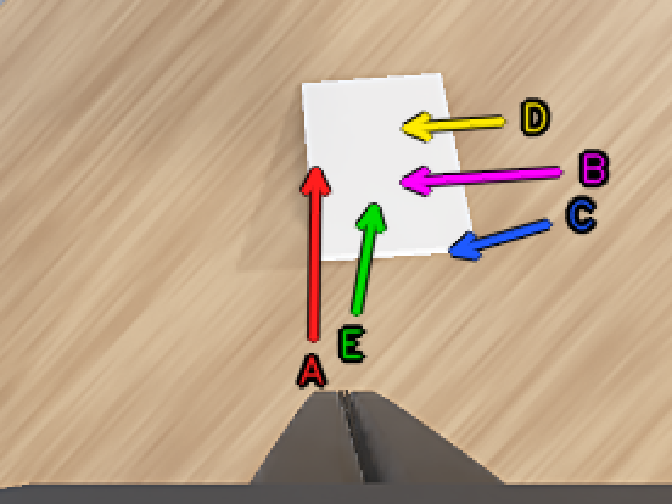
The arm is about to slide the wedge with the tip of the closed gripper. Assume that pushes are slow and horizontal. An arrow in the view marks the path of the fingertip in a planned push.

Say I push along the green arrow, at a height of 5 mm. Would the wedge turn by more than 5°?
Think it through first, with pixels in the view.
The push goes from [356, 311] to [374, 208].
In the view, it goes mostly up.
The center of mass is at [381, 182].
The push's line passes through the center of mass.
Pushing up, through the center of mass, slides it with almost no turn.
Answer: No.
